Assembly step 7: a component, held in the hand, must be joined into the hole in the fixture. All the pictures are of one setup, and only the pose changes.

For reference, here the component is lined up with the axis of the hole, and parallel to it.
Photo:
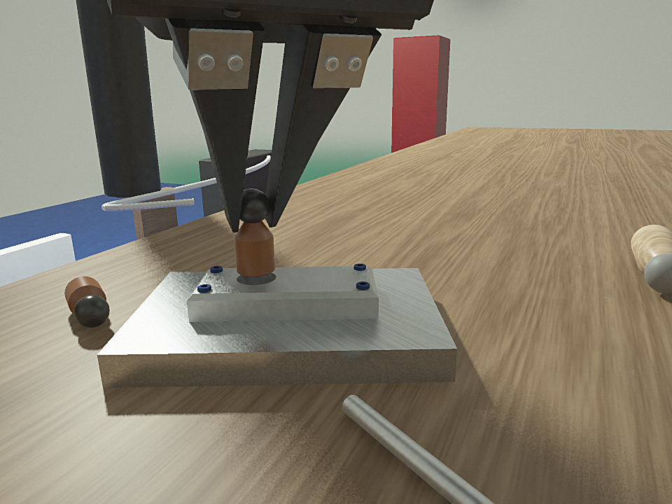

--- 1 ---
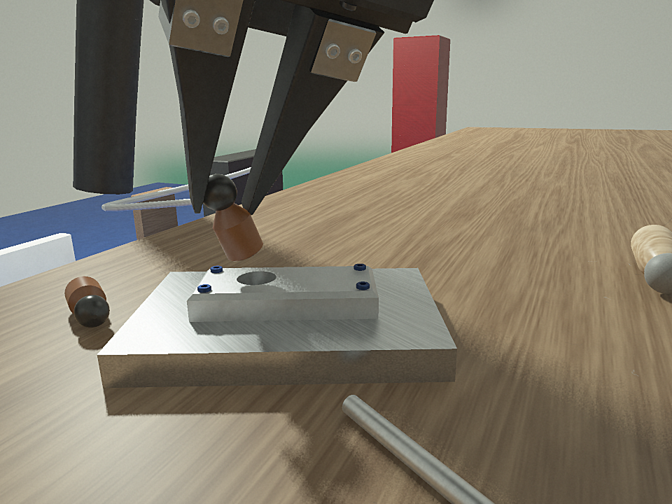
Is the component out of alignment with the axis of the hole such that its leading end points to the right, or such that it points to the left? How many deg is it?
Right, 19°

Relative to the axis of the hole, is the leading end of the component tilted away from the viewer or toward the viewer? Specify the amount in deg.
Away, 8°

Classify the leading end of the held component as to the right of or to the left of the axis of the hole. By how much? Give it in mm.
Left, 3.5 mm

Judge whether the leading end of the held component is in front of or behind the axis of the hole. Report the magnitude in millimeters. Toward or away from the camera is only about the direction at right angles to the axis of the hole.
Behind, 1.3 mm

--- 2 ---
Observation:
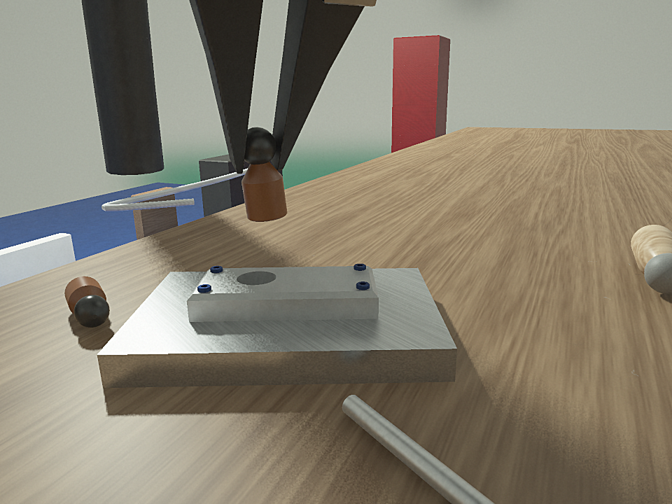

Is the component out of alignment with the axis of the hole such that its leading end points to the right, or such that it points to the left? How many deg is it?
Right, 5°

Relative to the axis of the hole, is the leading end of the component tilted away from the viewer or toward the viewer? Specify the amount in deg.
Away, 2°

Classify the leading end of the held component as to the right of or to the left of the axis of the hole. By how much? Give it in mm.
Right, 5.7 mm

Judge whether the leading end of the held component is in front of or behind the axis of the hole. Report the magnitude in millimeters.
In front, 4.7 mm

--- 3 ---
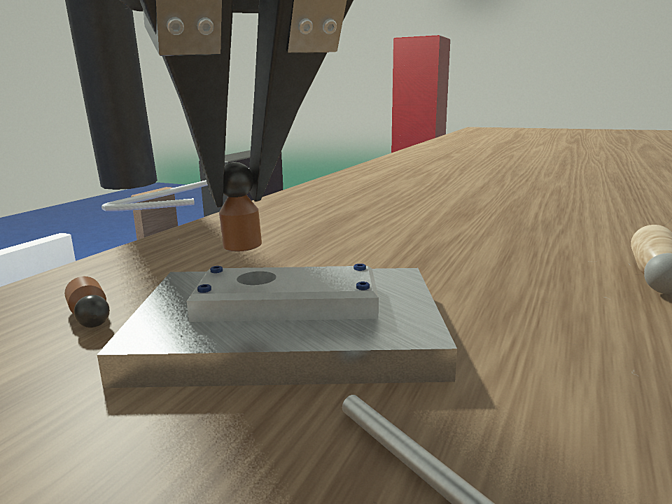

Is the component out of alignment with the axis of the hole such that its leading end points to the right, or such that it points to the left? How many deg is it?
Right, 2°

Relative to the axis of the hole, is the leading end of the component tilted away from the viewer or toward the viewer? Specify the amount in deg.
0°

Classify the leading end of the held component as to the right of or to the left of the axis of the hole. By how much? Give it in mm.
Left, 4.5 mm

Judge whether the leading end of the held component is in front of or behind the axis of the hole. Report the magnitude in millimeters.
Behind, 2.7 mm

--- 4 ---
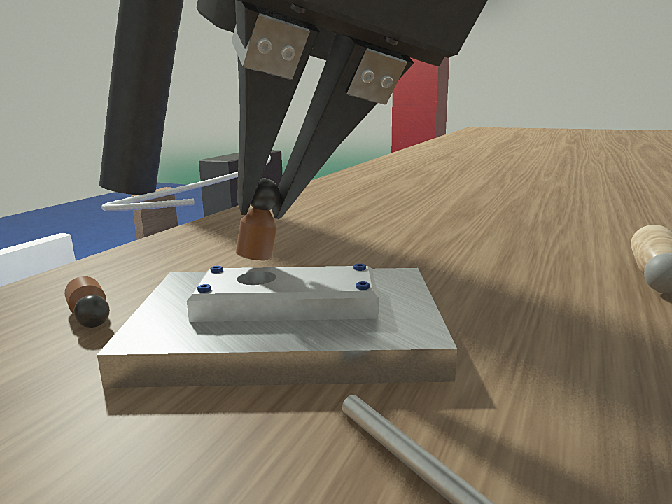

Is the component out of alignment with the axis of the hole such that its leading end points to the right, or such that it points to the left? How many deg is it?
Left, 13°

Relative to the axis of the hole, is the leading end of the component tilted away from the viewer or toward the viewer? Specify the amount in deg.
Toward, 5°

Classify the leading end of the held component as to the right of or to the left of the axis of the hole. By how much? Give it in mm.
Left, 0.6 mm

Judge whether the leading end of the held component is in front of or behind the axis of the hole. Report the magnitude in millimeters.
Behind, 13.2 mm

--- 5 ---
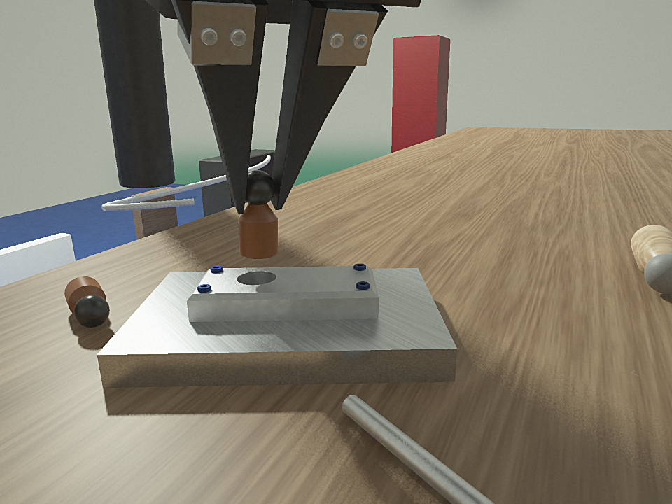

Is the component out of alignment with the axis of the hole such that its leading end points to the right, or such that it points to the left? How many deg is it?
Left, 2°

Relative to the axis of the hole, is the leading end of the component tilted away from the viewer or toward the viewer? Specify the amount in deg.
Toward, 1°

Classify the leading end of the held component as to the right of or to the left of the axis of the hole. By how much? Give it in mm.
Right, 1.5 mm

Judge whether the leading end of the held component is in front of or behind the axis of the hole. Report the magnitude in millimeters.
Behind, 1.0 mm
